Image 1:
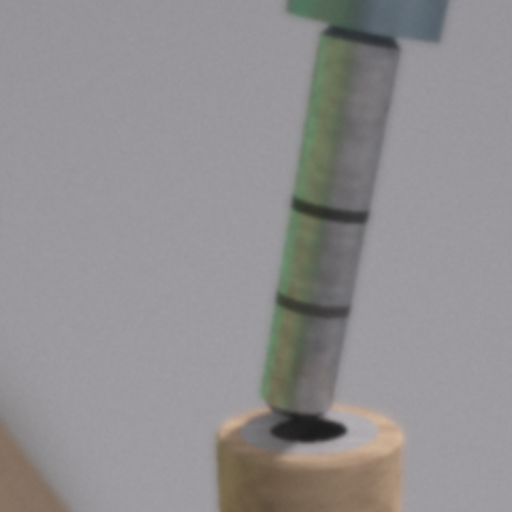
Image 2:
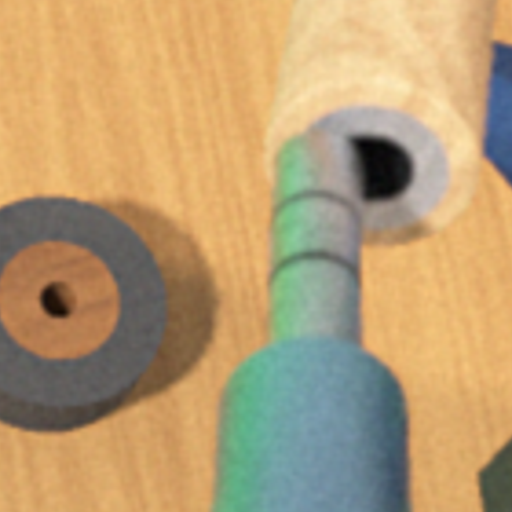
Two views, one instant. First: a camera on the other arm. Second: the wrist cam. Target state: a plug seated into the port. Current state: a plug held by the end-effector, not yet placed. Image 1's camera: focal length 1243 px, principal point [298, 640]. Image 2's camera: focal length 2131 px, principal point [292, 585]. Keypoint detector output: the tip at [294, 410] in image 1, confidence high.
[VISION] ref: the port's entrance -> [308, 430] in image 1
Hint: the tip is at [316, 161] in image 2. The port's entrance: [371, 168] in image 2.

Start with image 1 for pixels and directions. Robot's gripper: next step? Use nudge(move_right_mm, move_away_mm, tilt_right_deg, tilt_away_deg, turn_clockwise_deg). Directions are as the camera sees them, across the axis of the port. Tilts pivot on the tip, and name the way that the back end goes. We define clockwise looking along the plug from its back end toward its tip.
nudge(1.2, -3.8, -11, 1, 0)
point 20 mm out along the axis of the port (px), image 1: [306, 177]
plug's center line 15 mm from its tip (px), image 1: [326, 232]
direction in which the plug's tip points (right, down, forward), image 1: [-0.17, 0.86, 0.48]
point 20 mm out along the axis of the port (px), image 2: [342, 363]
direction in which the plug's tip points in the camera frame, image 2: [0.02, -0.67, 0.74]
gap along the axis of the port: 1 mm
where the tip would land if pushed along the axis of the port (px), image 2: [317, 156]
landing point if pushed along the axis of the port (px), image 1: [294, 416]
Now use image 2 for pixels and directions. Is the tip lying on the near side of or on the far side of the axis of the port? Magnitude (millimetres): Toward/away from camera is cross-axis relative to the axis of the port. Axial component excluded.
0 mm
